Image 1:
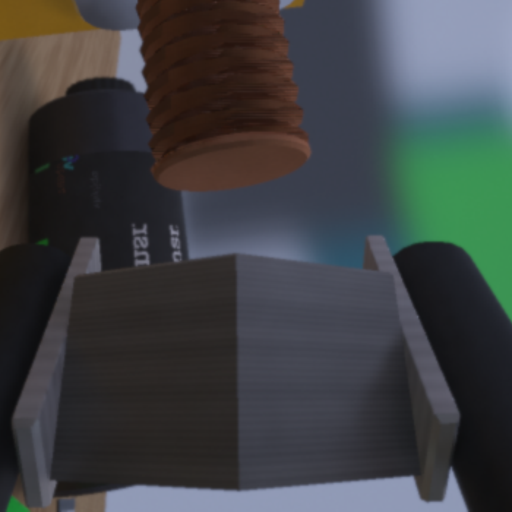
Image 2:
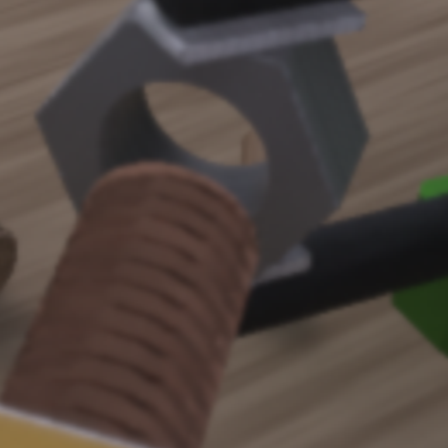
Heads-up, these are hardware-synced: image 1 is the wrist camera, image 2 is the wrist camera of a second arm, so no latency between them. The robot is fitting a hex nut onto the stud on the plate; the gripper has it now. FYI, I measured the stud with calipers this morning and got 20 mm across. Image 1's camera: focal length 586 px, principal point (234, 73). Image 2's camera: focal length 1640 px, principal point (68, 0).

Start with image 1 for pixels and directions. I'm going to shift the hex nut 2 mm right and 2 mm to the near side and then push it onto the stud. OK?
No. Swing the hex nut's rear end 7.8° right and 5.2° to the far side, pivoting on its leading end. Then make that move, and slide it straight on.
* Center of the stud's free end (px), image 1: (233, 170)
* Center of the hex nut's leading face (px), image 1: (233, 289)
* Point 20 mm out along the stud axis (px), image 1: (260, 351)
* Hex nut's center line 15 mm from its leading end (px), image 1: (234, 444)
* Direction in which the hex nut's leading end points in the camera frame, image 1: [-0.01, -0.87, 0.50]
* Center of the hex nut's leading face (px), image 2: (181, 161)
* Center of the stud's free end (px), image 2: (170, 230)
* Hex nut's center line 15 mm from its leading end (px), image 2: (218, 100)
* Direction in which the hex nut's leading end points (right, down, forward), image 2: [-0.36, 0.41, -0.84]
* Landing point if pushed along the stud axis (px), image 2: (152, 239)
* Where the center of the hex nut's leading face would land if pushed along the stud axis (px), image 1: (217, 176)
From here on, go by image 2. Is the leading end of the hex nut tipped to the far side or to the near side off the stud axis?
Near side
